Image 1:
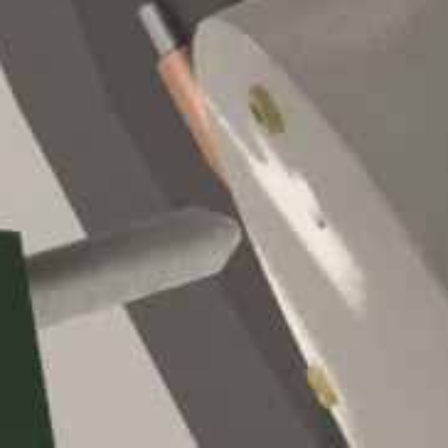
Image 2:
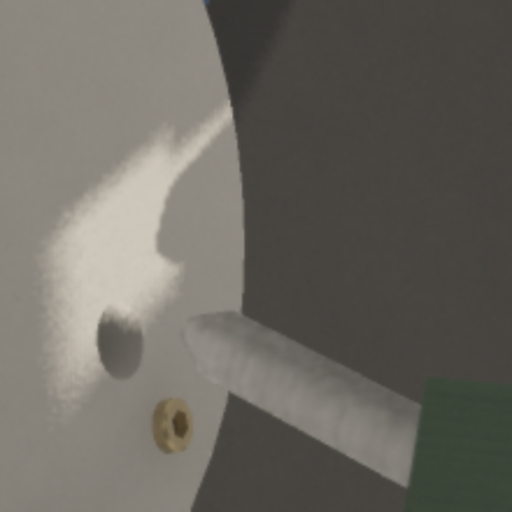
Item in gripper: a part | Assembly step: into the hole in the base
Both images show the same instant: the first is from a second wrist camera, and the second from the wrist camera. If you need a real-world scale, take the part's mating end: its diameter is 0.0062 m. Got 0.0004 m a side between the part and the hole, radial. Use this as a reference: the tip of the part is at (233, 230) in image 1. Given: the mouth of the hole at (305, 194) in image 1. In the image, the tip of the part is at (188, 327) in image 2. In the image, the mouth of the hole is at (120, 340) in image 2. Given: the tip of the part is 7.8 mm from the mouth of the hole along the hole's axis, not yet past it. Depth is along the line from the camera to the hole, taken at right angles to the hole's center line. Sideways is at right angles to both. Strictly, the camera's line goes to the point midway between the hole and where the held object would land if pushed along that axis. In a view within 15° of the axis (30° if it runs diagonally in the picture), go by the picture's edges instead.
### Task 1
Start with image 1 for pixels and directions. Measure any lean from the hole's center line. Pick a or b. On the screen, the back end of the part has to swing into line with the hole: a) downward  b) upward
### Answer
a

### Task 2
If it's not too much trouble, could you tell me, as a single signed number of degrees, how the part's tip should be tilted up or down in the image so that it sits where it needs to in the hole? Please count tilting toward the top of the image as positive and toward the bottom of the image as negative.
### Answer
+6°

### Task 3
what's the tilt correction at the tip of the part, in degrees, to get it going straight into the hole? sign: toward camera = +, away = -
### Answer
+29°

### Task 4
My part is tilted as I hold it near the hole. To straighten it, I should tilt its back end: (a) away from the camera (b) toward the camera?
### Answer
a

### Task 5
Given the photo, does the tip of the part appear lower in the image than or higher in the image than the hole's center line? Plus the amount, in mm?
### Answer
Lower, 0.1 mm
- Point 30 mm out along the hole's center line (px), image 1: (25, 329)
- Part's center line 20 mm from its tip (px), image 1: (62, 283)
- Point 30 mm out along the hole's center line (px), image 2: (403, 289)
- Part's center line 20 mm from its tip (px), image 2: (365, 420)
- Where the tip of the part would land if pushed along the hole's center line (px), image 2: (119, 340)
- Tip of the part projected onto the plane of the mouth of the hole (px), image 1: (305, 195)
